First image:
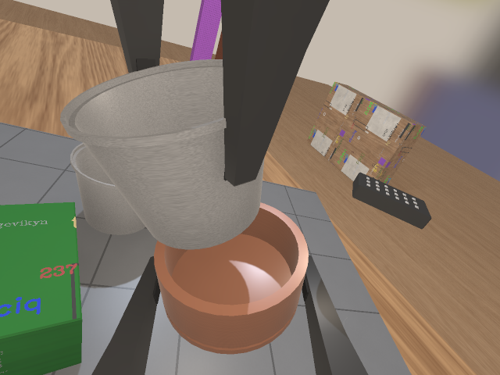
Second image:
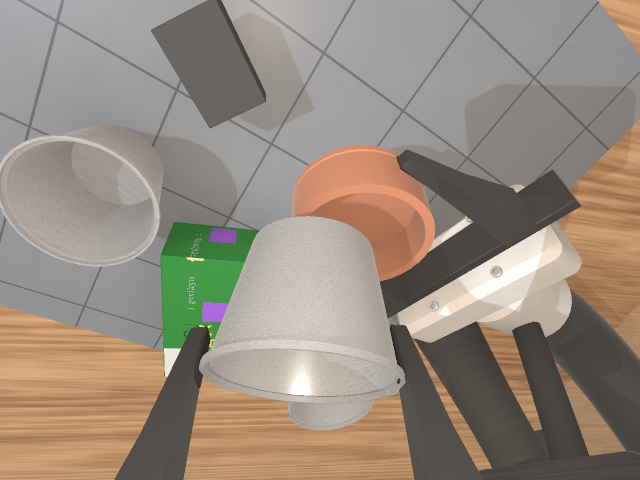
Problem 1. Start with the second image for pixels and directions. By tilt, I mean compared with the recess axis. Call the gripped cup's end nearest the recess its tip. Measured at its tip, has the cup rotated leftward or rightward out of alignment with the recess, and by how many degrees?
Rightward, 4°
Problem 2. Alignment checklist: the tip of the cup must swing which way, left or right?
left
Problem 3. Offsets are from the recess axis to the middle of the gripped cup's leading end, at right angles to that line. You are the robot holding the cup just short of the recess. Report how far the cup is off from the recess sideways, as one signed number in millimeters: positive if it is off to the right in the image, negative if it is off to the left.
-18 mm
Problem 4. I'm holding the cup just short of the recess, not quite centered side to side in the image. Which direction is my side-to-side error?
Leftward.
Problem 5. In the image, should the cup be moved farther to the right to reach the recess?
Yes
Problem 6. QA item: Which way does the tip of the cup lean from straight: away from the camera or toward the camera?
The tip leans 8° toward the camera.
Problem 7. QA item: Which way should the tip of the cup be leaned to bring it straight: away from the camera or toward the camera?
The tip should be leaned 8° away from the camera.
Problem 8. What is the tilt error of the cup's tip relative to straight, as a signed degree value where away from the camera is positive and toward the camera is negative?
-8°
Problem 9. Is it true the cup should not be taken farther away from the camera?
No
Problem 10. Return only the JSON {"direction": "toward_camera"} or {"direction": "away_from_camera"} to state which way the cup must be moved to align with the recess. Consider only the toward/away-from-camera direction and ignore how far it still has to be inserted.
{"direction": "away_from_camera"}
